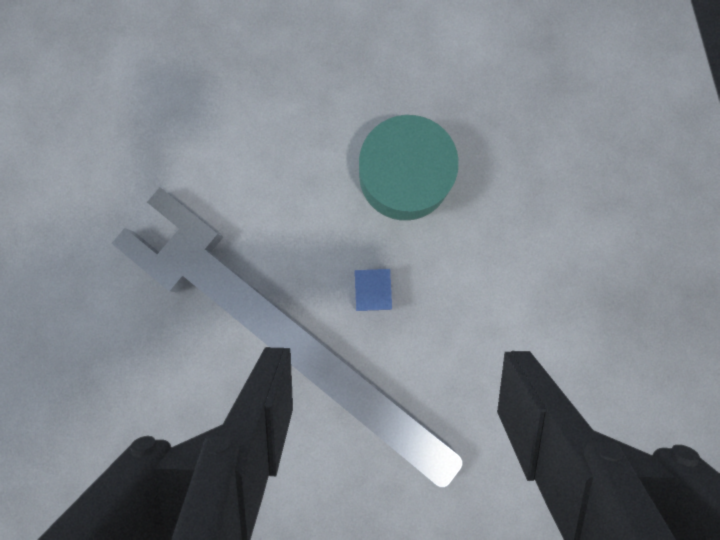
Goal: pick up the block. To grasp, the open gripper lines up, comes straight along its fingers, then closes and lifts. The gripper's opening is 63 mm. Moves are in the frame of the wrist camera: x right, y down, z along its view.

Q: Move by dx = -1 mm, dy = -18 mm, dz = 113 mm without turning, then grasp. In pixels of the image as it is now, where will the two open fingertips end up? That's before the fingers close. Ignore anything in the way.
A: (321, 296) and (435, 298)

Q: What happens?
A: The fingers miss it, and close on air.

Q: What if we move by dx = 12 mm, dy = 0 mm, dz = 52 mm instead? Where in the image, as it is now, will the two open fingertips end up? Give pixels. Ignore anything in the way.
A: (340, 349) and (491, 351)

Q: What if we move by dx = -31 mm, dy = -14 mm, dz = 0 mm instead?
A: (191, 331) and (399, 334)

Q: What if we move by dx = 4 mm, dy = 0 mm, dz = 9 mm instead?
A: (309, 372) and (504, 375)

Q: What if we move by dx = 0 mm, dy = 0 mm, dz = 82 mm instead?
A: (317, 338) and (448, 340)
